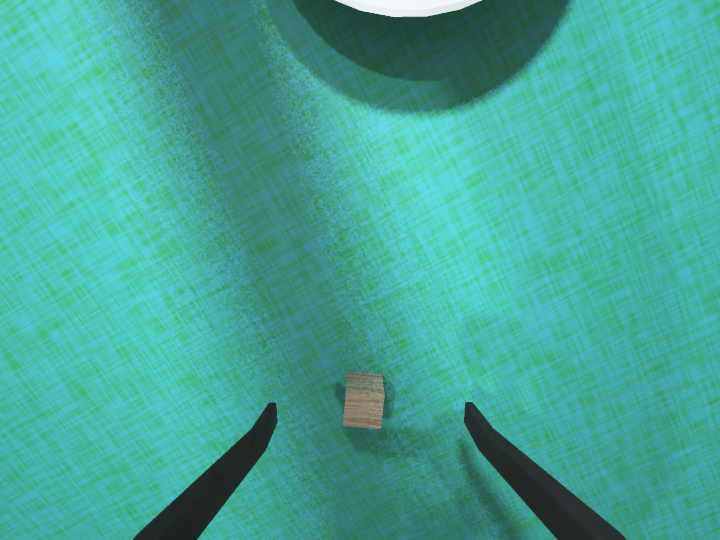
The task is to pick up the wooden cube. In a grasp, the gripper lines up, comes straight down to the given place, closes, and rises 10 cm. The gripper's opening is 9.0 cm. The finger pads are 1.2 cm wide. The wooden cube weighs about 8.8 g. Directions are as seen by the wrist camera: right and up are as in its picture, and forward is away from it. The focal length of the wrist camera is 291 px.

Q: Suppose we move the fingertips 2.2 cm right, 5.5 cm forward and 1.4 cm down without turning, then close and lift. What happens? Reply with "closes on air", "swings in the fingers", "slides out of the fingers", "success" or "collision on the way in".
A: success

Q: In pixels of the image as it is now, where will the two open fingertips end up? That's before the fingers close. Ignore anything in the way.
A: [333, 393] and [468, 393]

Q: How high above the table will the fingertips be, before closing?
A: 1.4 cm
